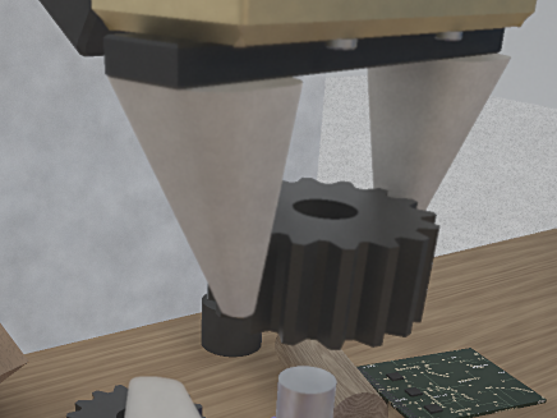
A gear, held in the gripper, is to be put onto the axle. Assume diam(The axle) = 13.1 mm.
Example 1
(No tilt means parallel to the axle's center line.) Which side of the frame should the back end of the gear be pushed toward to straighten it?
Left
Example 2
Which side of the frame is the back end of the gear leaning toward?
Right
